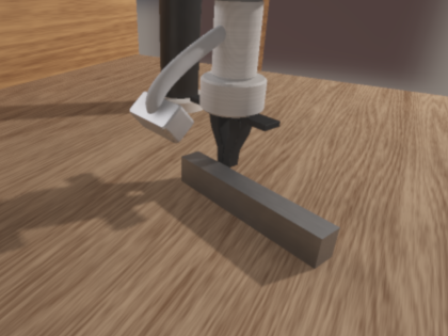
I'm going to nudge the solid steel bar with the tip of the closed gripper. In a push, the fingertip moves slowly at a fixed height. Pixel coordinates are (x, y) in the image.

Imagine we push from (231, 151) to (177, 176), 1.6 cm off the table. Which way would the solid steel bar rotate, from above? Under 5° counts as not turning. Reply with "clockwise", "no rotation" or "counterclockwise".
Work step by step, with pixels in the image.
In the image, it goes mostly left.
The center of mass is at (246, 200).
The push's line passes above the center of mass.
Pushing left, above the center of mass, turns it counterclockwise.
Answer: counterclockwise
